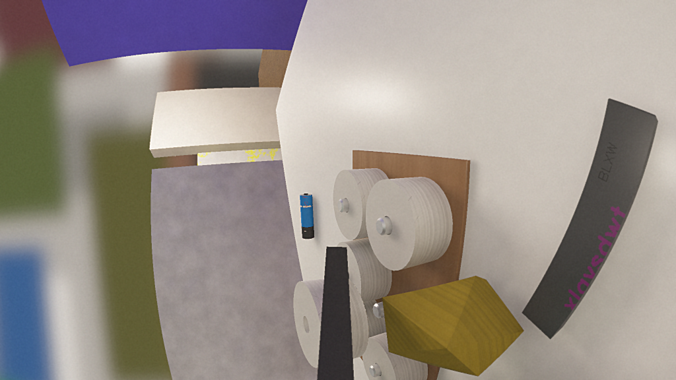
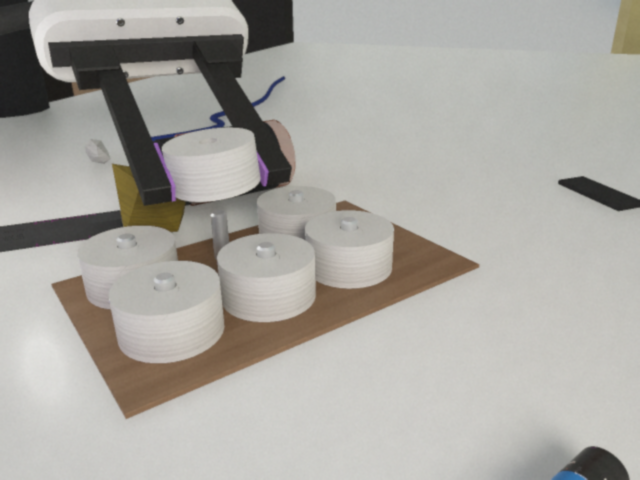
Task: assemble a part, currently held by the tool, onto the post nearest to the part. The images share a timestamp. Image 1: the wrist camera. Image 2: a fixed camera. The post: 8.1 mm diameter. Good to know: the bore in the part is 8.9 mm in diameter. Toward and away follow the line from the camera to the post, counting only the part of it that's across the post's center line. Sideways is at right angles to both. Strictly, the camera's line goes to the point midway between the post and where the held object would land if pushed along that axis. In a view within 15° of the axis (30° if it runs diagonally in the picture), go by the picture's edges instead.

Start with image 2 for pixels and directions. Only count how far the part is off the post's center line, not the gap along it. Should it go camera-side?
No.
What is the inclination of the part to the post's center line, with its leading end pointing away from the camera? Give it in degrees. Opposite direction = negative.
1
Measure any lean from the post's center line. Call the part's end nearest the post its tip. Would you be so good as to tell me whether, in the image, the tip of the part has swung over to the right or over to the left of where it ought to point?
It has swung 5° over to the right.
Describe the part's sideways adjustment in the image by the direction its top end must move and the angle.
Right, 5°
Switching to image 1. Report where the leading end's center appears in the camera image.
(347, 317)
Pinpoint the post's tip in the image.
(375, 311)
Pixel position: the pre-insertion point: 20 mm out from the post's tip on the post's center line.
(339, 321)
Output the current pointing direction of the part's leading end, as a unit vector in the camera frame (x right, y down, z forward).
[0.91, 0.00, 0.41]
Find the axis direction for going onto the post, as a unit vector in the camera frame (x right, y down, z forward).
[0.92, -0.08, 0.38]
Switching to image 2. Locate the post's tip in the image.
(218, 212)
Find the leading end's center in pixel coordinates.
(216, 184)
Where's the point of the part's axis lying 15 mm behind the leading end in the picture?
(210, 154)
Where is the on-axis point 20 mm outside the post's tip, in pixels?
(214, 174)
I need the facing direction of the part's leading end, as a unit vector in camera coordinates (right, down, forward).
[0.09, 0.89, 0.45]
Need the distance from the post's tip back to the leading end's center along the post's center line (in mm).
15
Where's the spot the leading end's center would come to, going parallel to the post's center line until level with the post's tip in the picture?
(219, 213)
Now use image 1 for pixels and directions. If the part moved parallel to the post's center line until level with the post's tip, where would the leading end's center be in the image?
(374, 310)
